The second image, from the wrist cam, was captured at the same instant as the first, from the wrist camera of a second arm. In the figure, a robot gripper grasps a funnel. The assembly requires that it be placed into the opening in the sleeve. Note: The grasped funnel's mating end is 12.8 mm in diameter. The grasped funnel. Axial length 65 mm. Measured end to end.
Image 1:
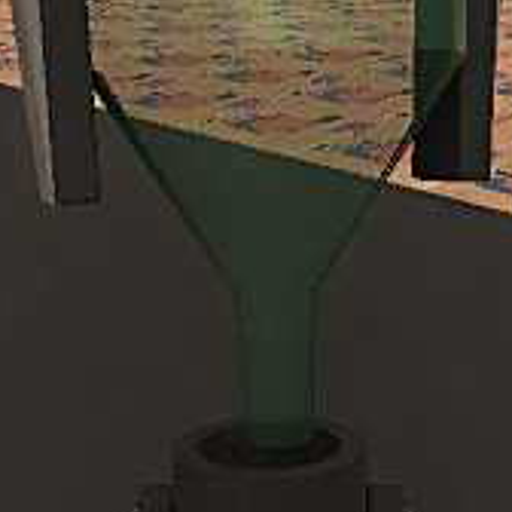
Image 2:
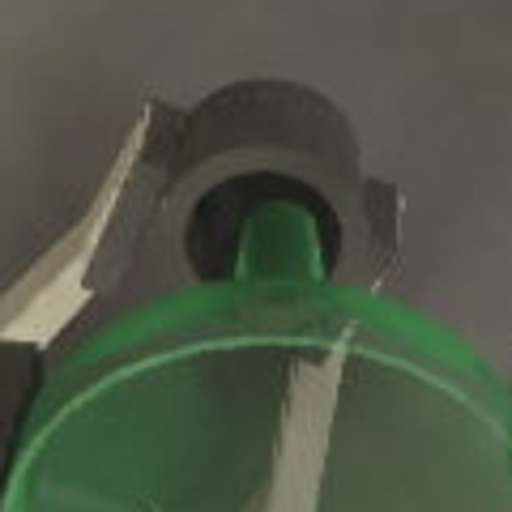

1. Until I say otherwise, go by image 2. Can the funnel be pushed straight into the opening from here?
Yes. It's lined up and straight, so slide it straight in.
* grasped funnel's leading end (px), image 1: (278, 437)
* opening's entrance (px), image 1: (268, 444)
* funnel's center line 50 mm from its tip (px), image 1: (271, 103)
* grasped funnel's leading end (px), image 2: (280, 232)
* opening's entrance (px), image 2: (263, 241)
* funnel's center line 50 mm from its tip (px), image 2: (276, 463)
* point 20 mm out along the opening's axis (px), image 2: (260, 319)
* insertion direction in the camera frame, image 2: [0.02, -0.48, 0.88]
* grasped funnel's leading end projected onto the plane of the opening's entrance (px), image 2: (280, 231)
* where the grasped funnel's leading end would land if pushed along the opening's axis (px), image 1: (278, 439)
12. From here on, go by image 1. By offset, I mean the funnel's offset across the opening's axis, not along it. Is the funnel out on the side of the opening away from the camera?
Yes
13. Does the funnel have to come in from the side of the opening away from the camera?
Yes
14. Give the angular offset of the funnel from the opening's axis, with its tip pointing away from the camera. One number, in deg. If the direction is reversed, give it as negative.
0
